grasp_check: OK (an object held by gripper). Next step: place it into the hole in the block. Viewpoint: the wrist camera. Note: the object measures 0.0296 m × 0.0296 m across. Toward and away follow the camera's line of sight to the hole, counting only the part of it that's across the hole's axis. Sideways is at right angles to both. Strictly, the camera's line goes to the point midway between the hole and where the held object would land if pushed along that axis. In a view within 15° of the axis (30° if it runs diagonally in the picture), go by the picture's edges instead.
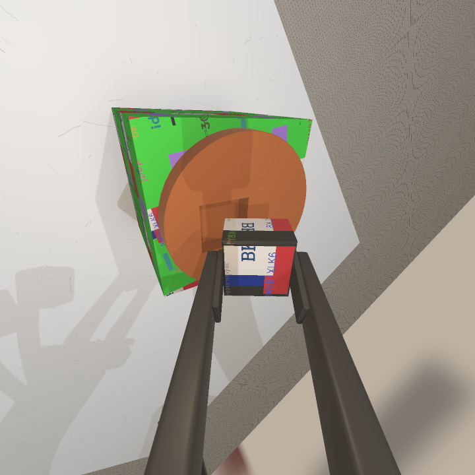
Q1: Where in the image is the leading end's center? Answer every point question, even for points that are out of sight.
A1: (255, 244)
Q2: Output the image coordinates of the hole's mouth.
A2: (225, 225)
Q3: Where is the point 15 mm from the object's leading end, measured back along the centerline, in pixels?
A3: (256, 261)
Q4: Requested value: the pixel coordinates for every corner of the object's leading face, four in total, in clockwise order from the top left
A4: (227, 219), (285, 219), (279, 265), (228, 265)
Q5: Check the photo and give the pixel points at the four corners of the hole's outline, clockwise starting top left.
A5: (199, 205), (248, 197), (245, 241), (202, 253)
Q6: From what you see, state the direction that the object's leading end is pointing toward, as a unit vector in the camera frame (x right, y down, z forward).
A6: [0.02, -0.50, 0.86]
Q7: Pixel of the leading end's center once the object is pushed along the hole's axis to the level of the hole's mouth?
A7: (226, 218)
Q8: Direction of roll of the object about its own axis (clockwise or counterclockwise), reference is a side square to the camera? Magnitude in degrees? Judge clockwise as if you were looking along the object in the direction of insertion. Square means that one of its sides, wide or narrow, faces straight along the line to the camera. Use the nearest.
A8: 7 degrees clockwise
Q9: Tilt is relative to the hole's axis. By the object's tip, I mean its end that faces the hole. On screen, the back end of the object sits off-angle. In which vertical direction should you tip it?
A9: Up
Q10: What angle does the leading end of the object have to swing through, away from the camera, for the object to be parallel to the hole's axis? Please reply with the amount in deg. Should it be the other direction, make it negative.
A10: -23
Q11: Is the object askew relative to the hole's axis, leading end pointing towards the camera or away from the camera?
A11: Away
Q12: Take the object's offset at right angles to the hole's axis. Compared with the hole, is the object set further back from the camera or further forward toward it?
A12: Further forward
